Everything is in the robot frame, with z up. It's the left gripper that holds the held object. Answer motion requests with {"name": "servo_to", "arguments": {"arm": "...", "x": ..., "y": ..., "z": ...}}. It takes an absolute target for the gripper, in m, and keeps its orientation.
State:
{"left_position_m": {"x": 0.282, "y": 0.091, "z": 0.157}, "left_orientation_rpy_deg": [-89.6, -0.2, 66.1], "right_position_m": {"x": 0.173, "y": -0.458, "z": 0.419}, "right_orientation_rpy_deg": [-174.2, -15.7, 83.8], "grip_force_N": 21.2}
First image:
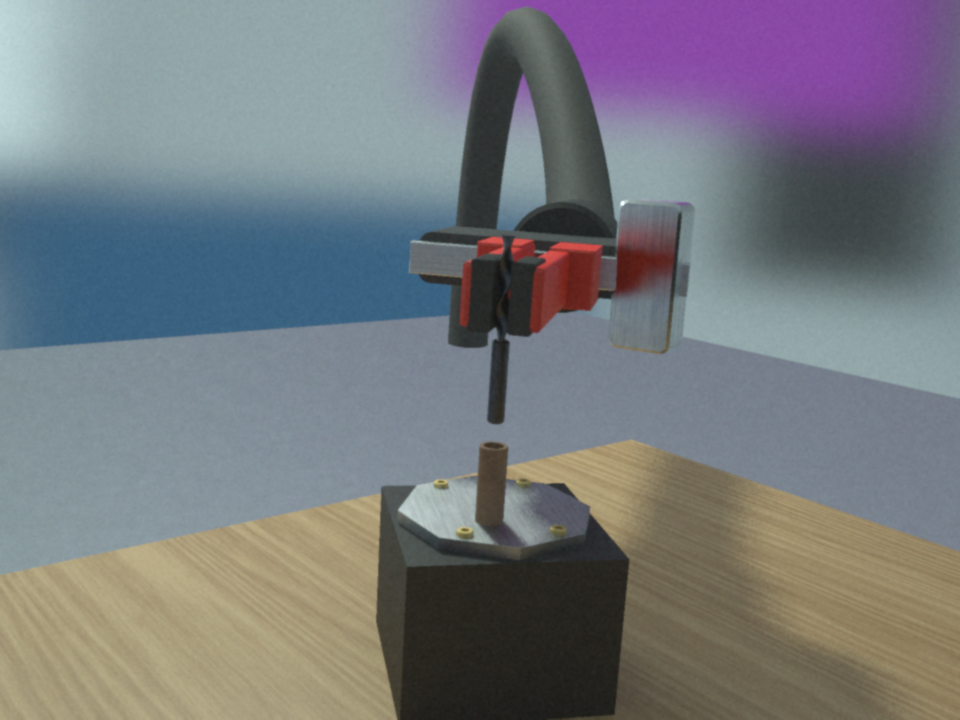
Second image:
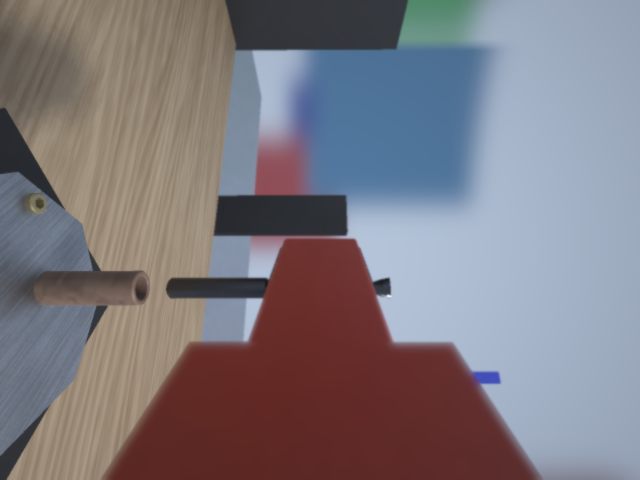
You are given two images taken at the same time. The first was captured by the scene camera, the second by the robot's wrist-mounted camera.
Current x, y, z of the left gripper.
{"x": 0.282, "y": 0.091, "z": 0.157}
